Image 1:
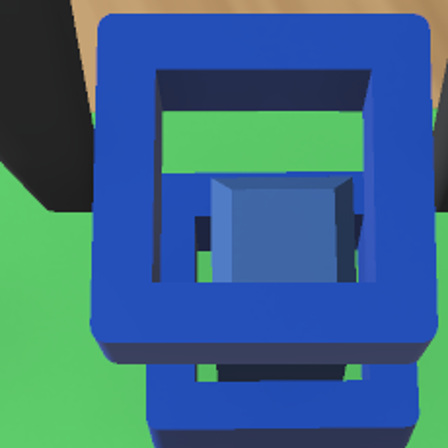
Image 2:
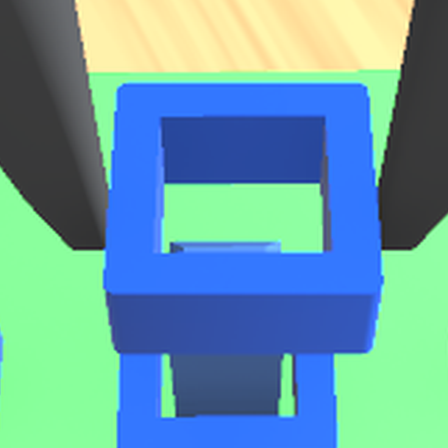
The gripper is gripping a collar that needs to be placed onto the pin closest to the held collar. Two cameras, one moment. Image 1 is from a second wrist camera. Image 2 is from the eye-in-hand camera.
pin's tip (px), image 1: (283, 237)
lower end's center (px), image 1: (262, 208)
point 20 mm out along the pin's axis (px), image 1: (287, 164)
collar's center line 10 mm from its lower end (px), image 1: (263, 181)
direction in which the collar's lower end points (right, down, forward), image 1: [0.00, 0.25, 0.97]
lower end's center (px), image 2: (242, 247)
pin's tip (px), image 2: (225, 283)
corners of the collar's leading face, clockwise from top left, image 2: (124, 151), (360, 151), (374, 355), (111, 355)
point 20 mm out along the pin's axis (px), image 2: (223, 199)
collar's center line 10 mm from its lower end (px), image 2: (242, 196)
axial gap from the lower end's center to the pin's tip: 9 mm
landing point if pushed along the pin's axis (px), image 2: (242, 282)
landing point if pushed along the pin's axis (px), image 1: (262, 238)

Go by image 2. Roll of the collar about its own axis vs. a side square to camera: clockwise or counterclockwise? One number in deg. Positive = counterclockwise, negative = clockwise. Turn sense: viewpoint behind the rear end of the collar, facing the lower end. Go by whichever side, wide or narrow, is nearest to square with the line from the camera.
0.3

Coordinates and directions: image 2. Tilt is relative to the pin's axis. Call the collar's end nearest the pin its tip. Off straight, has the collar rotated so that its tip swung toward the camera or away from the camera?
Toward the camera

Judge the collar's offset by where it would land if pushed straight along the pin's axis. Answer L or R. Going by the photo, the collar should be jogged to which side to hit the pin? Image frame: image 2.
L

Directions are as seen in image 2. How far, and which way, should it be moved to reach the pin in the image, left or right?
2 mm left
